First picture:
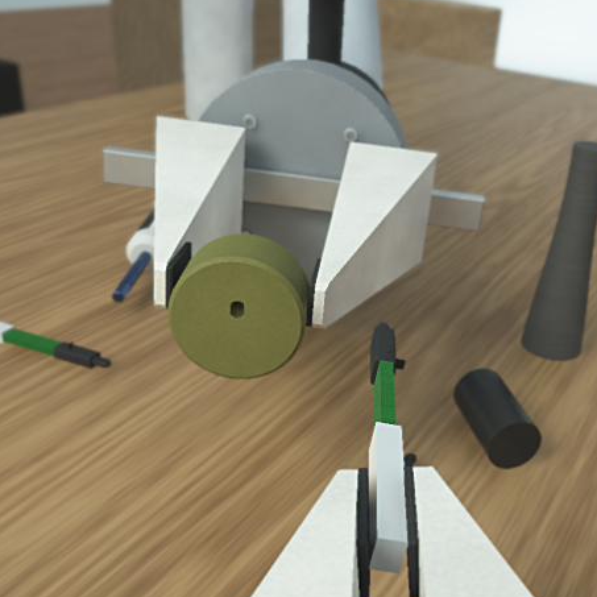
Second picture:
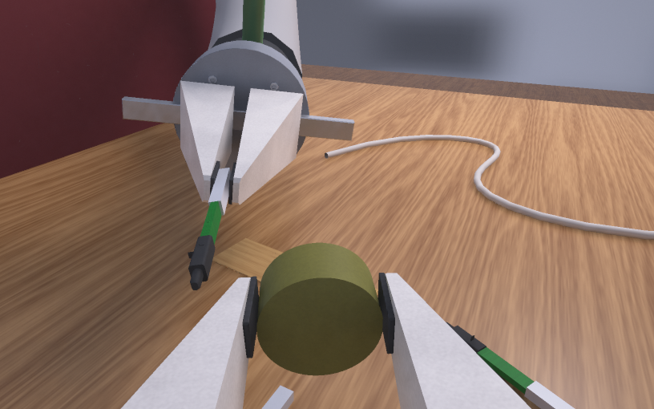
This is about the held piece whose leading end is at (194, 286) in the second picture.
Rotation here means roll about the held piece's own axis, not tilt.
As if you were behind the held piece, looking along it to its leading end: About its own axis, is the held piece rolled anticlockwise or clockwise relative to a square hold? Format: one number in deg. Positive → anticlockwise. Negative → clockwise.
-14
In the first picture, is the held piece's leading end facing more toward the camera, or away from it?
Away
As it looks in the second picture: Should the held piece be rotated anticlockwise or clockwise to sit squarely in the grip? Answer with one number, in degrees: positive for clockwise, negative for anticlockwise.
14
